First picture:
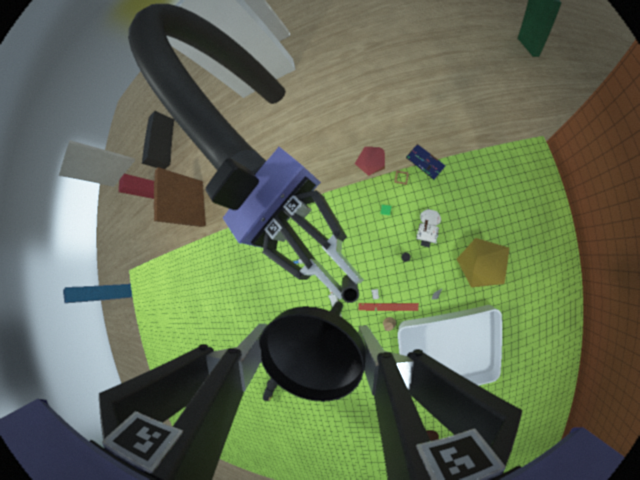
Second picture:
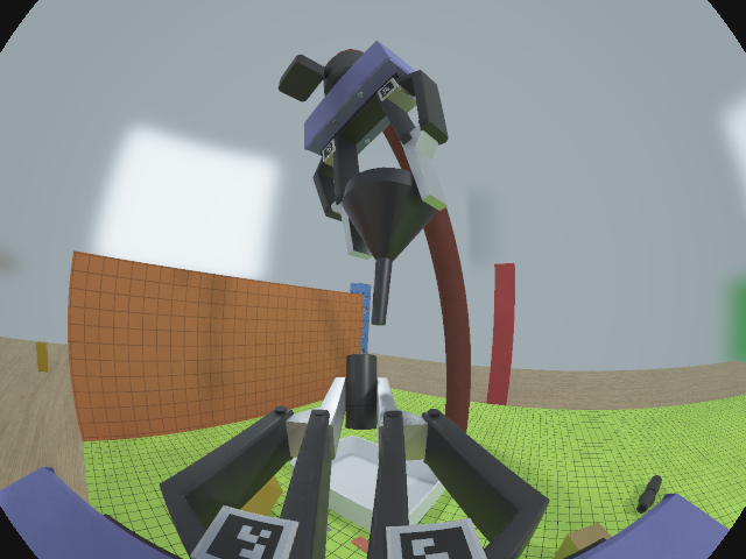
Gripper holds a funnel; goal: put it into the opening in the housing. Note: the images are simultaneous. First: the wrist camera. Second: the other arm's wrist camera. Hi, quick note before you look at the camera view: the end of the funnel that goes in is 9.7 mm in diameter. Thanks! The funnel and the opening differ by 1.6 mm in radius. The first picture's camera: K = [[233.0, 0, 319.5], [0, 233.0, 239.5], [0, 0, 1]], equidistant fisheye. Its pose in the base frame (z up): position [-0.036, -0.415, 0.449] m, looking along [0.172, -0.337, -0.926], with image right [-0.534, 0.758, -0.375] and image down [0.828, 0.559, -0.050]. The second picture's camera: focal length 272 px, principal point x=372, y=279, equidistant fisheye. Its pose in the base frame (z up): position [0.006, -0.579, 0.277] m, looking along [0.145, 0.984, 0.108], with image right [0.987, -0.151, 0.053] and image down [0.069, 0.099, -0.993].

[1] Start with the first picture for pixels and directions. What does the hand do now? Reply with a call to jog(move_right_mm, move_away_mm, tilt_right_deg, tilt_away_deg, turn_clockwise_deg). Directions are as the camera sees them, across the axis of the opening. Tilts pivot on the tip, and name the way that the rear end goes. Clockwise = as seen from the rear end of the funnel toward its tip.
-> jog(9.7, -3.0, 10, 1, 0)
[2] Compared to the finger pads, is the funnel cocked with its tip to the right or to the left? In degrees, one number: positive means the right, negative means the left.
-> 15
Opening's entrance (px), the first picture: x=350, y=294
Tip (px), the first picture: x=338, y=305
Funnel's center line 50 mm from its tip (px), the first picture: x=323, y=335
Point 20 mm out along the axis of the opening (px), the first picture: x=350, y=303
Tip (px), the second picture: x=378, y=324
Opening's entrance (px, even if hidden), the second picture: x=361, y=356
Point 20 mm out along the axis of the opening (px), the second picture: x=362, y=320
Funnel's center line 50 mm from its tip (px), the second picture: x=386, y=239
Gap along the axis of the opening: 16.4 mm
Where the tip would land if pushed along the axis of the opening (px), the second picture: x=378, y=354
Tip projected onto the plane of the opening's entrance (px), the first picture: x=339, y=298
